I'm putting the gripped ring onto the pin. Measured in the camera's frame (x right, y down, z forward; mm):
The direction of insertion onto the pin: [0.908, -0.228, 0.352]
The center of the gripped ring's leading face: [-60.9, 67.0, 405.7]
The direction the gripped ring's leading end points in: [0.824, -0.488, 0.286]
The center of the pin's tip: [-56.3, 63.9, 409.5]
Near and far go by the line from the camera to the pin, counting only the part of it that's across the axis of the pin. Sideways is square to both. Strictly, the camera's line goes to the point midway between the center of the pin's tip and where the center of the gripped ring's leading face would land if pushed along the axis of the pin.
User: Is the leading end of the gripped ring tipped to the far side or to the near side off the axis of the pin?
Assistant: near side
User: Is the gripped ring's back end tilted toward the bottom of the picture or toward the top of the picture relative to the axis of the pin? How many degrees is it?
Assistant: down, 15.3°
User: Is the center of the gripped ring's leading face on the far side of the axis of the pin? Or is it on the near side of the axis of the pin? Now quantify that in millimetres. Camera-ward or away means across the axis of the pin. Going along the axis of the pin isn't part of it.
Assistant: near side, 1.6 mm
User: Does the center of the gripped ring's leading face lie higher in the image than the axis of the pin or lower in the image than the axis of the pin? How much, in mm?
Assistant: lower, 2.1 mm
